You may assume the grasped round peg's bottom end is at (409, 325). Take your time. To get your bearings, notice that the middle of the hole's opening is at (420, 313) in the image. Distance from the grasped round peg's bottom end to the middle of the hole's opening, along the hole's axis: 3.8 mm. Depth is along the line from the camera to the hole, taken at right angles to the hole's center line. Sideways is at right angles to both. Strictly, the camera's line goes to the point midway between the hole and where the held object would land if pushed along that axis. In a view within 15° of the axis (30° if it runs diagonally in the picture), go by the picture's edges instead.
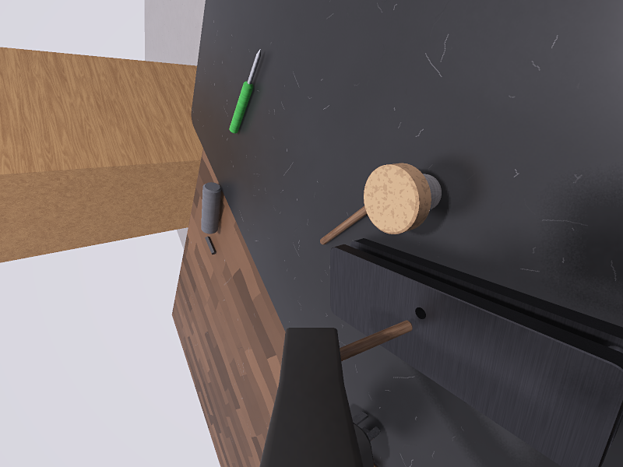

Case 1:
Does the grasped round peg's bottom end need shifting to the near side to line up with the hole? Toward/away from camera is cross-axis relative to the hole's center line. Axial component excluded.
yes

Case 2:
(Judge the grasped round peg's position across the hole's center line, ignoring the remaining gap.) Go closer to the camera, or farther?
Closer.

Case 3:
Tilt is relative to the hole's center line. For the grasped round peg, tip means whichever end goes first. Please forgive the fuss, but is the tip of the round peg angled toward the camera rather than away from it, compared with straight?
Yes

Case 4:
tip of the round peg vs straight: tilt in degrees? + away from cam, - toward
-12°

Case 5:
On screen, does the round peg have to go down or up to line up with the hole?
Up

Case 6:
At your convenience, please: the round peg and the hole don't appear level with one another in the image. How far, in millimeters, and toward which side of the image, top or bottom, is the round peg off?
Toward the bottom, 2 mm

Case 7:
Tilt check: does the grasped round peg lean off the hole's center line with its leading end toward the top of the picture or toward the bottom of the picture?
down
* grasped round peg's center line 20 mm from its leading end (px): (371, 341)
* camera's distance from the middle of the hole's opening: 14.6 cm
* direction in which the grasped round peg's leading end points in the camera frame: [0.90, -0.23, 0.36]
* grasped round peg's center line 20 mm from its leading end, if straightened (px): (378, 343)
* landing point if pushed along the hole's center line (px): (415, 321)
